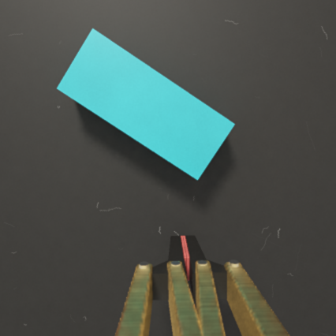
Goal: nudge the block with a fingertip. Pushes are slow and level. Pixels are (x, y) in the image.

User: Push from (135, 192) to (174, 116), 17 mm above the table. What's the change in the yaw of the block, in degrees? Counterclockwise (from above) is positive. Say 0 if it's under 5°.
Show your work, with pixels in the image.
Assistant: In the image, it goes mostly up.
The center of mass is at (148, 109).
The push's line passes right of the center of mass.
Pushing up, right of the center of mass, turns it counterclockwise.
Answer: 31
